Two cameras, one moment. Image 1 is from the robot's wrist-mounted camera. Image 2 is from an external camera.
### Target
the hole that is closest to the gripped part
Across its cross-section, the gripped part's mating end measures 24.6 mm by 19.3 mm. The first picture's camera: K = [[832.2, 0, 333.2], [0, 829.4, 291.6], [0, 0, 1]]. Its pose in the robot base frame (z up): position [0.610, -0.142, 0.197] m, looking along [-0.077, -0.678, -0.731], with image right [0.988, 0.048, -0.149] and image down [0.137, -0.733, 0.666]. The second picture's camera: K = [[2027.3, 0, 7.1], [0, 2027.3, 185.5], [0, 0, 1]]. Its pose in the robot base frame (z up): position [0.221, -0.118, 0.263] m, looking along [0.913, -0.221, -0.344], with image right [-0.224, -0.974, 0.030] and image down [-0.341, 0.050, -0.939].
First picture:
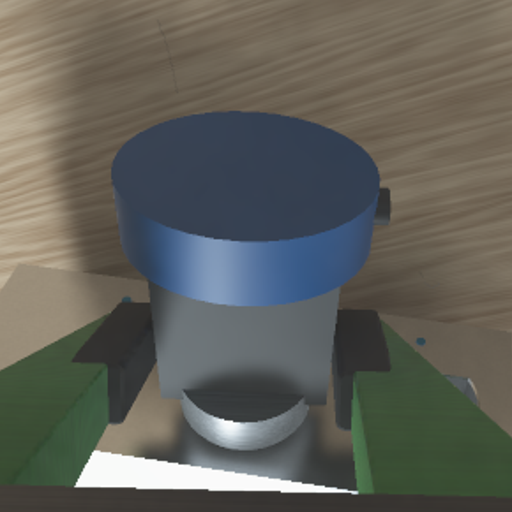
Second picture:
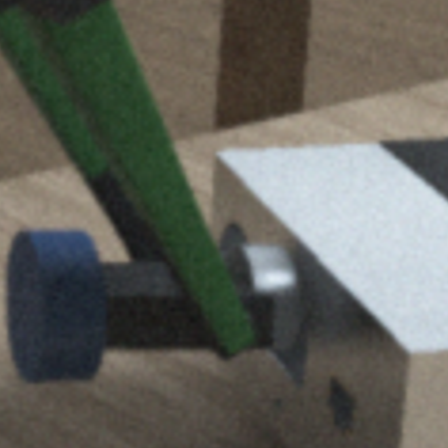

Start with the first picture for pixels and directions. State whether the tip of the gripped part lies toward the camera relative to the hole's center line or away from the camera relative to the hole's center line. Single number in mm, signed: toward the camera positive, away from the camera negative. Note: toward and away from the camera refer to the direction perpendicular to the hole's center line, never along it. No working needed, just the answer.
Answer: +7.3

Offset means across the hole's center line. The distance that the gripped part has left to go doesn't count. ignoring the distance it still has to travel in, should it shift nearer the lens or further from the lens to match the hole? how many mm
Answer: further from the lens, 7.3 mm

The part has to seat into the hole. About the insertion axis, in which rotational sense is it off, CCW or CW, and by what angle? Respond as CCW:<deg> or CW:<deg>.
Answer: CCW:9

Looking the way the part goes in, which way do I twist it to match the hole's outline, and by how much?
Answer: Clockwise, 9°

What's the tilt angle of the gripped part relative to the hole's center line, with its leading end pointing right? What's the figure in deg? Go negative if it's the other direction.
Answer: -1

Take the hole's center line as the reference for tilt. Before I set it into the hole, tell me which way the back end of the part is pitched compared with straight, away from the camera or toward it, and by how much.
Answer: Toward the camera by 3°

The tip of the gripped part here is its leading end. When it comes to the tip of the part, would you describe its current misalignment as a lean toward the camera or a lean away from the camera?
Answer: Away
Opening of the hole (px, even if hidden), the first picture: [255, 375]
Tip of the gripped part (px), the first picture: [246, 398]
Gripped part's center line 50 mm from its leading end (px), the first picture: [247, 195]
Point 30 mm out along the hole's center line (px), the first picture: [253, 261]
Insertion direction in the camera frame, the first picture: [-0.05, 0.73, 0.68]
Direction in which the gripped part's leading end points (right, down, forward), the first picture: [-0.08, 0.70, 0.71]
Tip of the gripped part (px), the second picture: [280, 303]
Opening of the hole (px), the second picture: [284, 336]
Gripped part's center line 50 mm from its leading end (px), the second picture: [45, 305]
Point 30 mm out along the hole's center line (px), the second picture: [147, 345]
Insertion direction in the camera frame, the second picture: [0.97, -0.05, 0.22]
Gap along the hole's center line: 1.6 mm
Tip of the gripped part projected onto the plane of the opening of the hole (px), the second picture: [287, 303]
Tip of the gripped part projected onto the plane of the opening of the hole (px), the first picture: [246, 403]

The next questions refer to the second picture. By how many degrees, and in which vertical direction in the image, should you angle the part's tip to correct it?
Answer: 3° up
